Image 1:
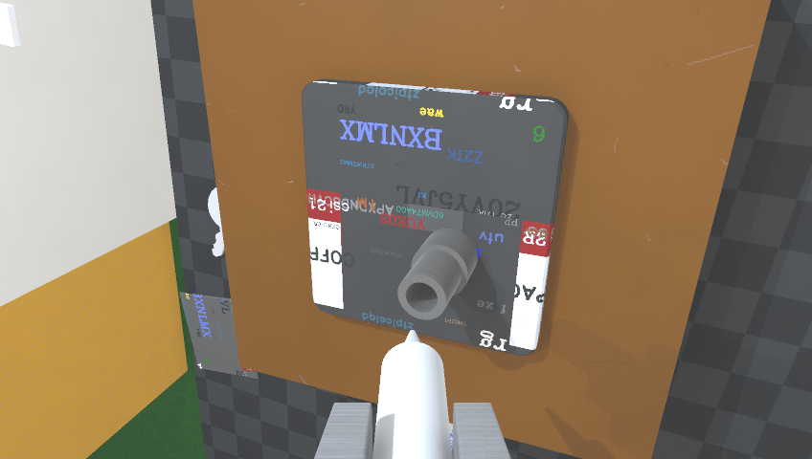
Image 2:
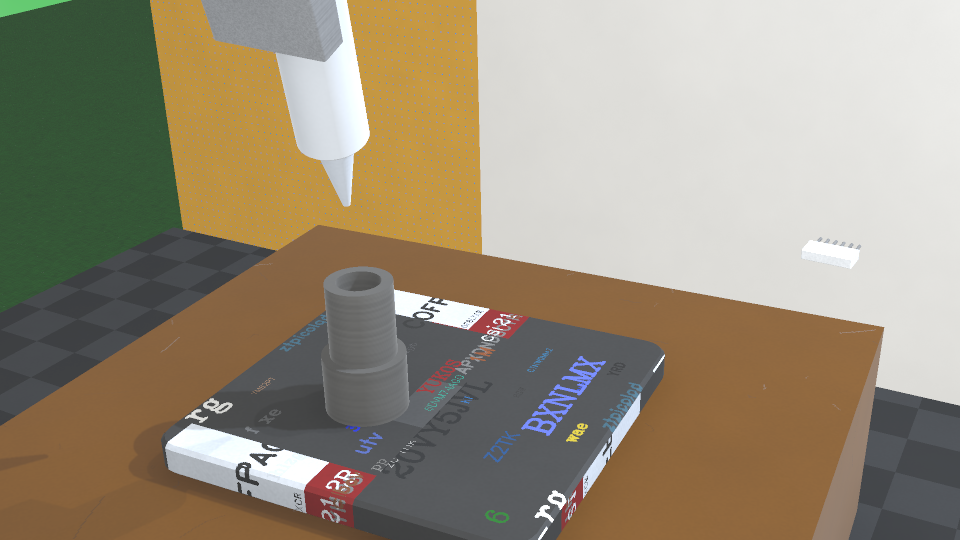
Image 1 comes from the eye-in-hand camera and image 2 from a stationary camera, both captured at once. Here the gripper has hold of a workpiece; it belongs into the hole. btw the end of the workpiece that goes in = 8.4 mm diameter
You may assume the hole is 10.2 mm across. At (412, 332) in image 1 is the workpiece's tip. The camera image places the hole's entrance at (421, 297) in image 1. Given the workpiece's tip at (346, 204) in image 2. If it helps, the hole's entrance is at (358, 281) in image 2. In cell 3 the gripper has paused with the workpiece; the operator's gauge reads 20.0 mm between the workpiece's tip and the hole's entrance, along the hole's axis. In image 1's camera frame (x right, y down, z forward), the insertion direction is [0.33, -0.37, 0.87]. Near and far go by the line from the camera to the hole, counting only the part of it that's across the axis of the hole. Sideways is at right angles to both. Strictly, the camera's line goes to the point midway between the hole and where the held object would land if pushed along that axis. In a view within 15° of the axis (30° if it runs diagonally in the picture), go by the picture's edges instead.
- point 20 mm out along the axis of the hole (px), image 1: (397, 333)
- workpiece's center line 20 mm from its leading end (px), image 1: (412, 374)
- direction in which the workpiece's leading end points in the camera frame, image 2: [0.07, 0.71, 0.71]
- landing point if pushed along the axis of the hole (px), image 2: (353, 289)
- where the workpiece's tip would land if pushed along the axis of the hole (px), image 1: (434, 296)
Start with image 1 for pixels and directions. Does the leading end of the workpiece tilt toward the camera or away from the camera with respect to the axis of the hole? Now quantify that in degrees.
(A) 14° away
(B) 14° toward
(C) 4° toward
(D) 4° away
A
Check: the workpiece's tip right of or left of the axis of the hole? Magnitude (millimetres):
3 mm right
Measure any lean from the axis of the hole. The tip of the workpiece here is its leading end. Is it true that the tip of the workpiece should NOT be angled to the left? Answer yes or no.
yes
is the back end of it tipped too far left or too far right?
right
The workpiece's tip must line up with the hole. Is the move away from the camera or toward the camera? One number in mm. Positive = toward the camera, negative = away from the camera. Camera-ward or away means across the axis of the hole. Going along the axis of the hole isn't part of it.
-3
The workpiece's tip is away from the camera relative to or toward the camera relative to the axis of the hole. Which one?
toward
